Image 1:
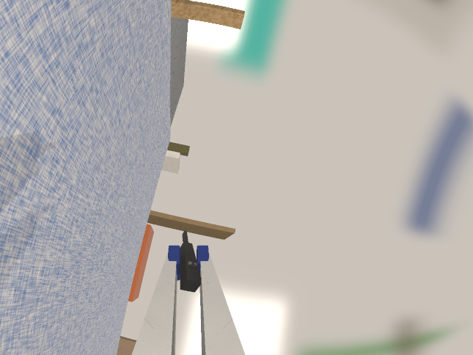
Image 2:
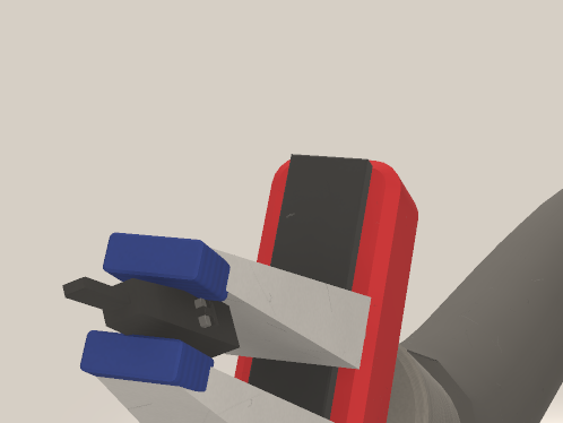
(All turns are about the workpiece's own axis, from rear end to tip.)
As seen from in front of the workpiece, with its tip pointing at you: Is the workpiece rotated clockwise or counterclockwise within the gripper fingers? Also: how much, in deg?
counterclockwise, 25°
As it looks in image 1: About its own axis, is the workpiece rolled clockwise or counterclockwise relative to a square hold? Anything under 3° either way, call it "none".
clockwise
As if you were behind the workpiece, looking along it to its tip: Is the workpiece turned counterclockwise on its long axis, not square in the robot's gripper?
no
